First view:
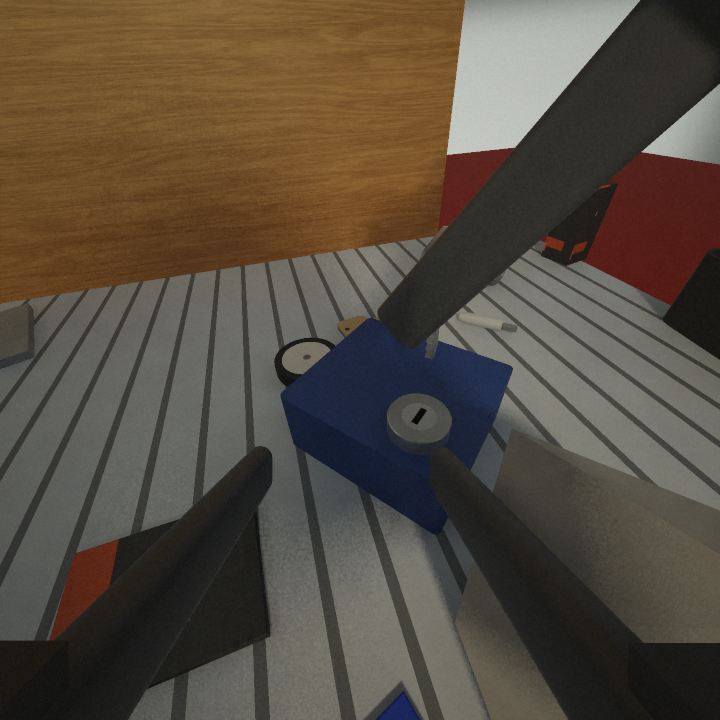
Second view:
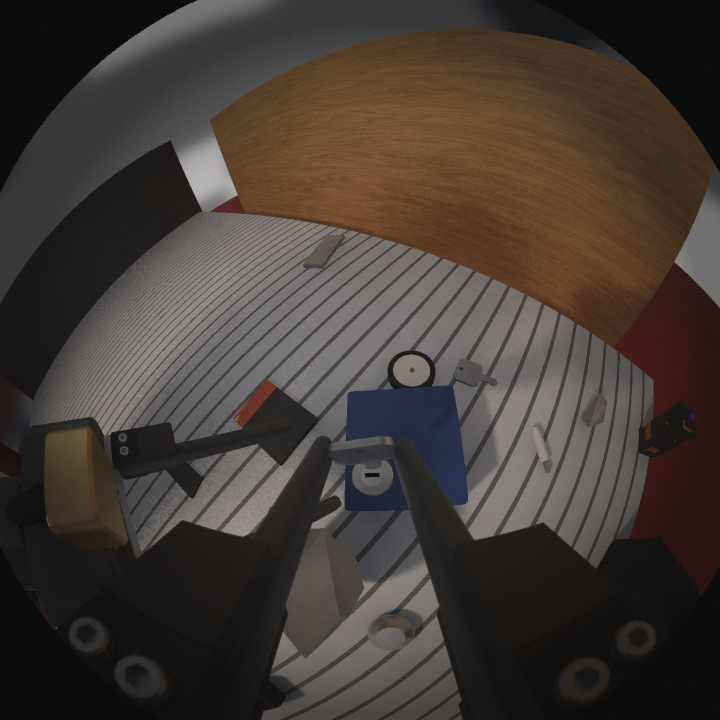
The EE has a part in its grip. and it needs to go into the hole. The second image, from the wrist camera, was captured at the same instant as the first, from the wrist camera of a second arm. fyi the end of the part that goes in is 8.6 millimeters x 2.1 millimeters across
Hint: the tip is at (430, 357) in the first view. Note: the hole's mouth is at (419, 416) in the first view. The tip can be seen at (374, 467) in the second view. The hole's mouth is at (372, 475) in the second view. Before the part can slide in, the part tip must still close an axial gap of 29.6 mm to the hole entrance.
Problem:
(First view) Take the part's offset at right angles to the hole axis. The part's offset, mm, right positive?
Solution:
1.3 mm

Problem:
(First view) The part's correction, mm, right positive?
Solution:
-1.3 mm

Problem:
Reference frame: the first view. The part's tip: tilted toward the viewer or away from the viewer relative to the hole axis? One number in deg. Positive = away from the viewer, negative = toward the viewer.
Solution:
2

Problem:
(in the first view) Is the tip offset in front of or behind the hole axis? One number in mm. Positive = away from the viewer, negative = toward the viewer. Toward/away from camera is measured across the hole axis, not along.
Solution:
3.6

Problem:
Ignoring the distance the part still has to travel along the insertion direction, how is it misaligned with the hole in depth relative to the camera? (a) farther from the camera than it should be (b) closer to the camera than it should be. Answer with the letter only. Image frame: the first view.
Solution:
a

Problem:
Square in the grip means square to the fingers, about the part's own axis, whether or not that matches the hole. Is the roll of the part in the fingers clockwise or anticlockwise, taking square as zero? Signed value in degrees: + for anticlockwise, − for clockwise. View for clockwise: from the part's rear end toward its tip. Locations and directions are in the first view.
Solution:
6

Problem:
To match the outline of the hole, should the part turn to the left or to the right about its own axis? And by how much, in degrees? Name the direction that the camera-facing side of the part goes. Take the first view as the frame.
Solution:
Left, 6°

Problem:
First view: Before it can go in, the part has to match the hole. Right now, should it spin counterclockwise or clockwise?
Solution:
clockwise

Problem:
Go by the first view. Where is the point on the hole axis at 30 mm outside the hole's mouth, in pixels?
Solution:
(426, 362)

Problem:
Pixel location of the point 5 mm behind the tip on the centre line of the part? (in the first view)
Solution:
(431, 346)

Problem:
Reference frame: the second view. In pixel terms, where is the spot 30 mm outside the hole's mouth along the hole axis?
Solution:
(366, 467)

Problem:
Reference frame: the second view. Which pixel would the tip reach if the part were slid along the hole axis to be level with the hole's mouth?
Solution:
(378, 474)

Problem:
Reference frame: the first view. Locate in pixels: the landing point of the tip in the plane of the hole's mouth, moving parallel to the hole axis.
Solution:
(423, 410)
